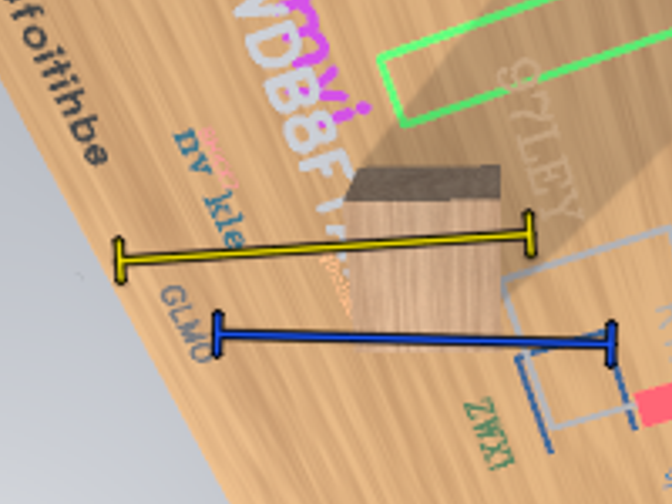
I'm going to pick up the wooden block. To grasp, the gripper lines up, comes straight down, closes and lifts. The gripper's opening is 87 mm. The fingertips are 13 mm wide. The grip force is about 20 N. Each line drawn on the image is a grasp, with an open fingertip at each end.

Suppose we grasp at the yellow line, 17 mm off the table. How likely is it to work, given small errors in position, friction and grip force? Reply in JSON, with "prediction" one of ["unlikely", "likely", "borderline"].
{"prediction": "likely"}
